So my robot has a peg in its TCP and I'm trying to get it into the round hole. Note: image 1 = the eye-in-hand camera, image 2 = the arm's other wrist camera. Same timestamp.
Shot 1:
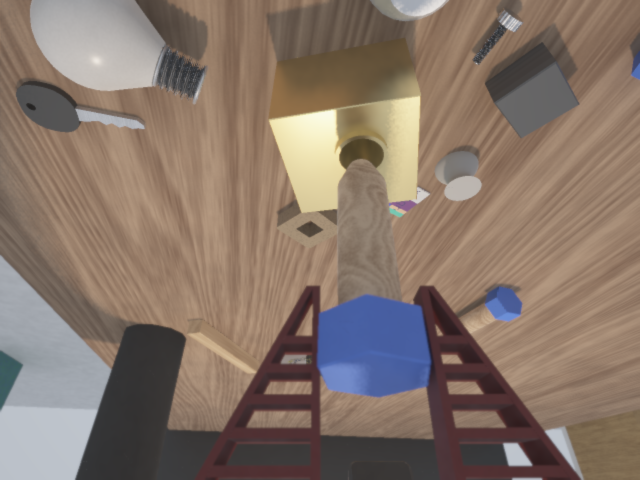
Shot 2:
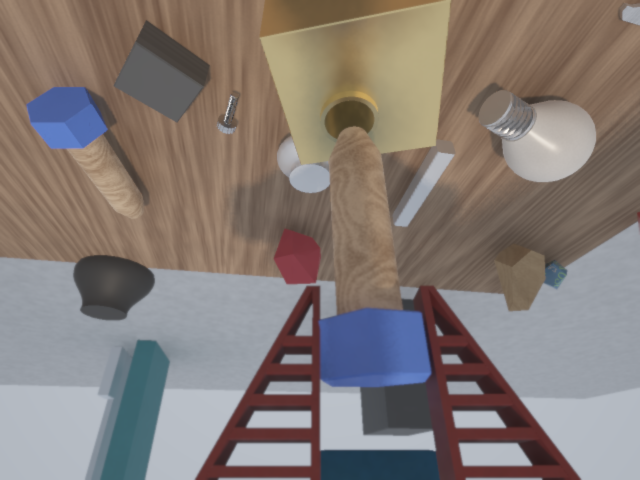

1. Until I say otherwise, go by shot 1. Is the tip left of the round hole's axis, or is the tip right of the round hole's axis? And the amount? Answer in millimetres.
Left, 1 mm
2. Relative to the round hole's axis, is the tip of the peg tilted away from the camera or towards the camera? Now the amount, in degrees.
Away, 5.3°
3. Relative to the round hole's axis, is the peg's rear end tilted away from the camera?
No
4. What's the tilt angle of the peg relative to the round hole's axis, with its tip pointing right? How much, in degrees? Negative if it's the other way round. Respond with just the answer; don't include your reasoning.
0.5
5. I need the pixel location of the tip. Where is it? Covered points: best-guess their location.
(360, 169)
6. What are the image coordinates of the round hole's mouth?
(361, 157)
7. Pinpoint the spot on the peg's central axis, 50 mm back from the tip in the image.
(367, 275)
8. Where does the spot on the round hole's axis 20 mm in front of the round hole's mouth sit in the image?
(364, 193)
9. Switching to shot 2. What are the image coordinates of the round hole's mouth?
(349, 122)
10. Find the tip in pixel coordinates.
(352, 137)
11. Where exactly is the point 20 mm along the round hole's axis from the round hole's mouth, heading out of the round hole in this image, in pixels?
(352, 162)
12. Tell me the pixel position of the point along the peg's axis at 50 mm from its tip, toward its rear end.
(365, 269)
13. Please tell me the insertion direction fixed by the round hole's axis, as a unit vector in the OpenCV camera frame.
[-0.01, -0.84, 0.54]
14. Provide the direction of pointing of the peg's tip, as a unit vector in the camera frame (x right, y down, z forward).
[-0.03, -0.89, 0.46]
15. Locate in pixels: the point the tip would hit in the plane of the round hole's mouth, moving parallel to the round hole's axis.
(351, 122)
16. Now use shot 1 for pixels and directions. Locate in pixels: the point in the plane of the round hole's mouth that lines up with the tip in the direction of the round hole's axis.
(359, 156)
